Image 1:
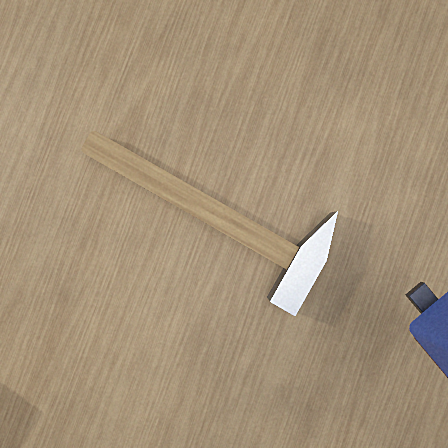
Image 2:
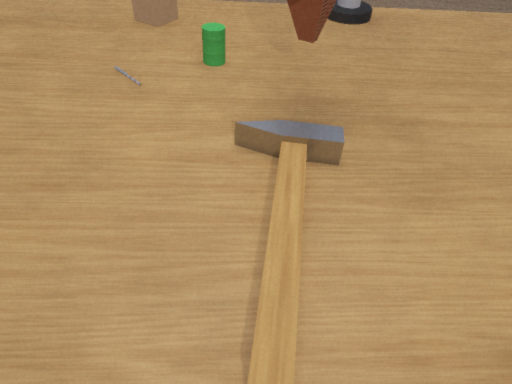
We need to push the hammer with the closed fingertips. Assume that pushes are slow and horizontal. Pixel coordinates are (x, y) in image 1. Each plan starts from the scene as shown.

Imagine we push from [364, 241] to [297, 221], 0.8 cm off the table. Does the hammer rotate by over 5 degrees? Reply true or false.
true

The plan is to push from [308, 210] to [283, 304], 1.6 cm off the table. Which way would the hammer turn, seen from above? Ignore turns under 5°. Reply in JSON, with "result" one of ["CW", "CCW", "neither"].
{"result": "CW"}

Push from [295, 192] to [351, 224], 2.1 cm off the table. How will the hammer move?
It slides, and turns clockwise by about 20° (seen from above).

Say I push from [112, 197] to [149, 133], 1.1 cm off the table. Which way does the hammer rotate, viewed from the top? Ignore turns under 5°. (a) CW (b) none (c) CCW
a

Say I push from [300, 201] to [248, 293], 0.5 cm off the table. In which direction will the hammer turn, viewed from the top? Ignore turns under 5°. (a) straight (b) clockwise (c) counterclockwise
c

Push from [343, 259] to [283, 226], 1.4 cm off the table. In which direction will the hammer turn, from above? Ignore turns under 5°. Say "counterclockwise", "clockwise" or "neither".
counterclockwise

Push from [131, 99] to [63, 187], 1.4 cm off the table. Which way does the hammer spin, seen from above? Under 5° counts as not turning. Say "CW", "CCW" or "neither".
CCW
